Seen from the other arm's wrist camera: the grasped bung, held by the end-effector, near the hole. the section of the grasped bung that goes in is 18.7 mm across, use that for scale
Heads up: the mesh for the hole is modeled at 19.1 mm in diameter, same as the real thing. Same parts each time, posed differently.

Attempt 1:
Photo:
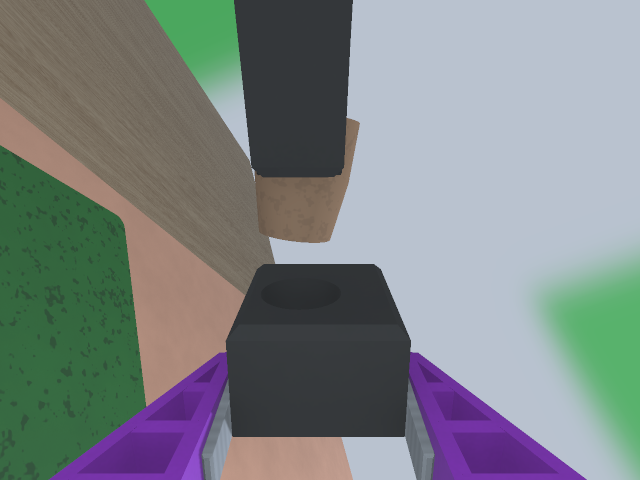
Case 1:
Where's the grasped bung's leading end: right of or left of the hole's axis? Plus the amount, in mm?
1 mm left
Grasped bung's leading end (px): (294, 234)
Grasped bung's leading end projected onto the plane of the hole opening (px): (296, 310)

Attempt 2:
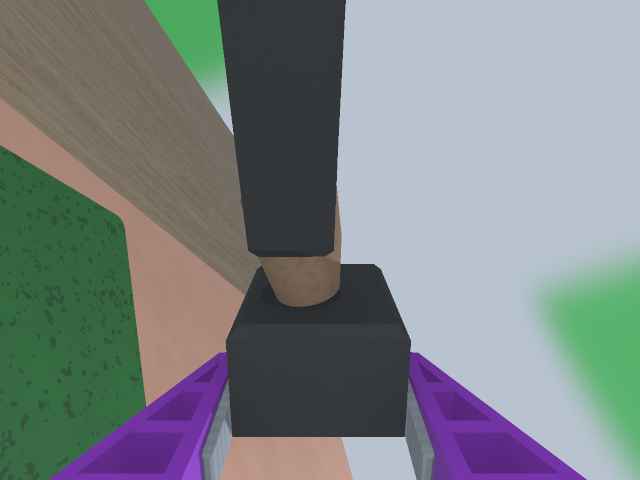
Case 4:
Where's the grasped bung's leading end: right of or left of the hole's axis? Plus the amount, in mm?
2 mm right
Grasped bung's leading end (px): (307, 288)
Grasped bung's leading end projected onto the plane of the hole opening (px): (308, 299)

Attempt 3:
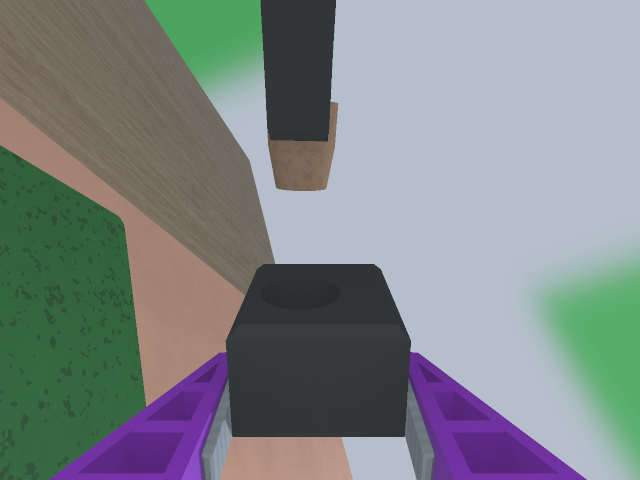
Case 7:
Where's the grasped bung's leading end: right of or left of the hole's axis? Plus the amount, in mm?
0 mm
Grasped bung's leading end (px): (301, 187)
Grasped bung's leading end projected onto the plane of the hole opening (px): (302, 256)

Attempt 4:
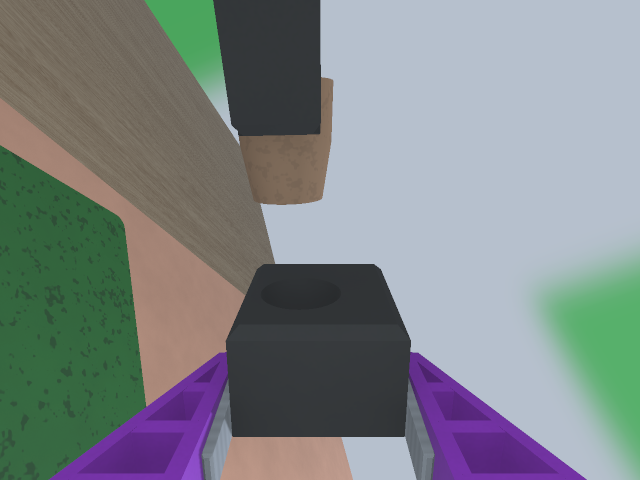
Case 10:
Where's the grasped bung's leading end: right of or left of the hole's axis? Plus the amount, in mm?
3 mm left
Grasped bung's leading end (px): (288, 198)
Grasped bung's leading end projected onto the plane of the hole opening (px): (290, 299)

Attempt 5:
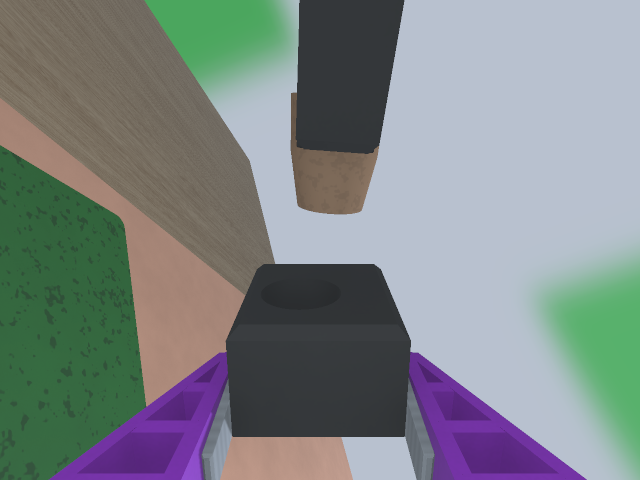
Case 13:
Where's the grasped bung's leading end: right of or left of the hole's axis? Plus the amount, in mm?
7 mm right
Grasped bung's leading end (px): (329, 206)
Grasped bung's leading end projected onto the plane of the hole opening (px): (329, 292)

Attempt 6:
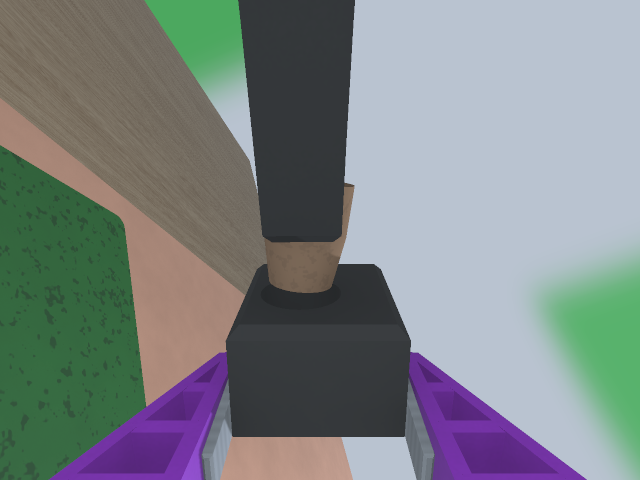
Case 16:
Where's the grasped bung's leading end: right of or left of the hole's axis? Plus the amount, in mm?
0 mm
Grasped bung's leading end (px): (300, 281)
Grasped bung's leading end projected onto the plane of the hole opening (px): (300, 295)

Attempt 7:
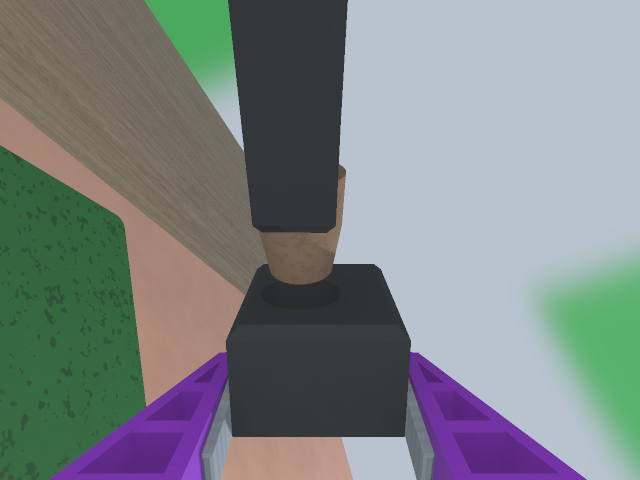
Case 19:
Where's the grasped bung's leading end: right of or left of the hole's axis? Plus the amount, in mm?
0 mm
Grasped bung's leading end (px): (301, 267)
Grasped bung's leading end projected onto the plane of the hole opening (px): (301, 292)

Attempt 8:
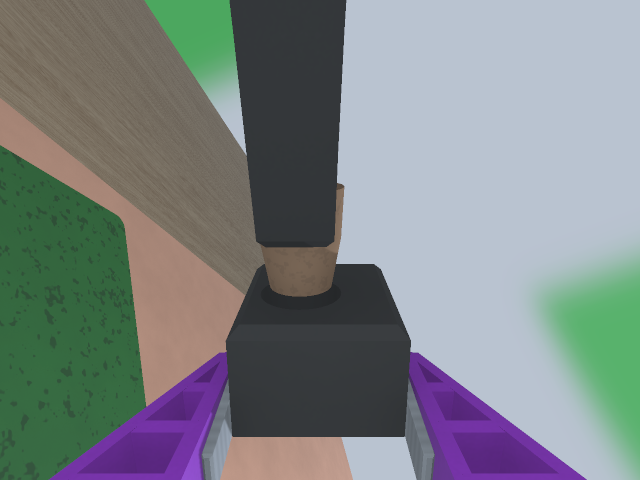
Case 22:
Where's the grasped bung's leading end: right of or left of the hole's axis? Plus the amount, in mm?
0 mm
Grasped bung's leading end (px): (300, 284)
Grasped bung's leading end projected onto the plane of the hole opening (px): (301, 292)
